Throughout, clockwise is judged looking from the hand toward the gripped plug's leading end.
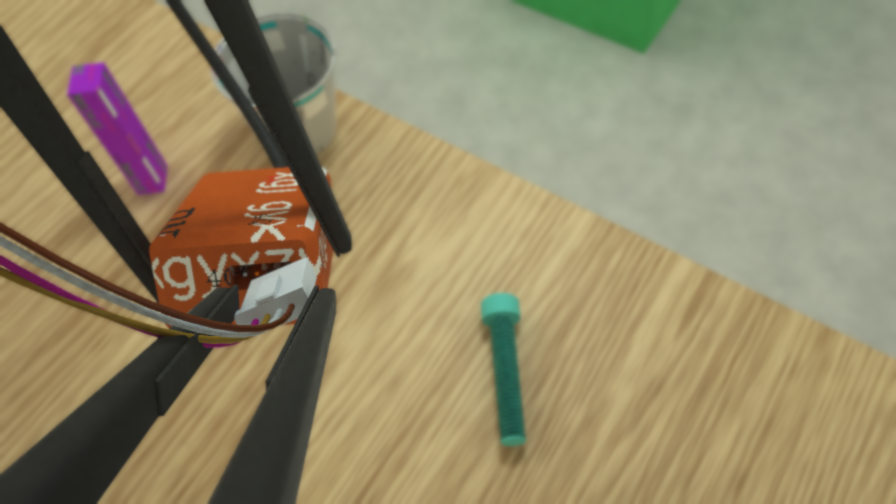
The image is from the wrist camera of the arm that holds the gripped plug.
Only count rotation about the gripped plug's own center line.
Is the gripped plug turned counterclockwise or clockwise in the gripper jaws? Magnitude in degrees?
23° counterclockwise

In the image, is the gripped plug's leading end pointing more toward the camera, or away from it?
away

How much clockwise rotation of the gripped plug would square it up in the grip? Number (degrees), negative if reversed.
23
